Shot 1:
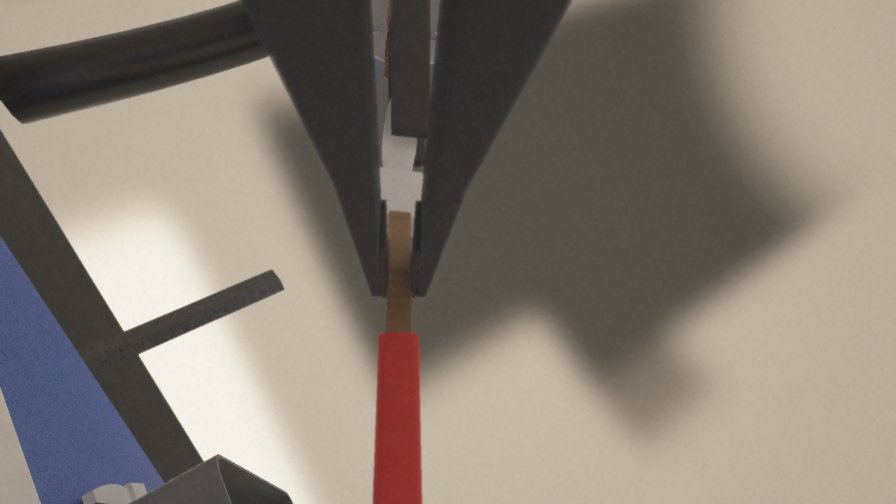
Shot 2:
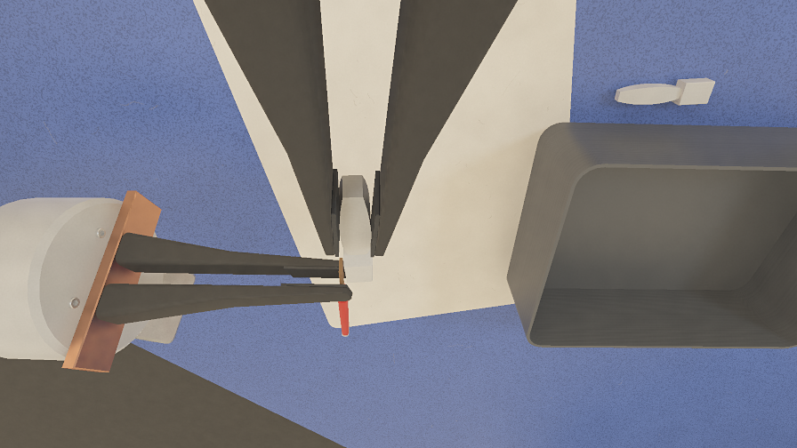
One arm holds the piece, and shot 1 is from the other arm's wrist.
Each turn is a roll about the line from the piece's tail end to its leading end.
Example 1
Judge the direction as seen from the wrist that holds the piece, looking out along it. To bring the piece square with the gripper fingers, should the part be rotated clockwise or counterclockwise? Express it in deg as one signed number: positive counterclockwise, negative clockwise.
-3
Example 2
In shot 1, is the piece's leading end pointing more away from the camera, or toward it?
Toward
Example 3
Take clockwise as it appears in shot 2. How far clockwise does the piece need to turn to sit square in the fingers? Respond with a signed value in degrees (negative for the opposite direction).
3
